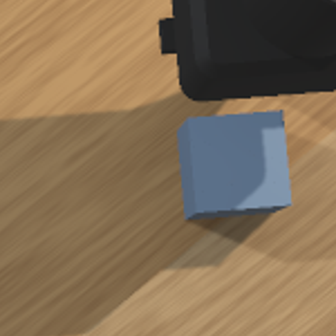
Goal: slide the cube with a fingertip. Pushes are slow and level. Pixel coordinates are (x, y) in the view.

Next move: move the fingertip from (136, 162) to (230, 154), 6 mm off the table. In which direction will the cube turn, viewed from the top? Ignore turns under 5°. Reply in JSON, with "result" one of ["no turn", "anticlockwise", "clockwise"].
{"result": "clockwise"}
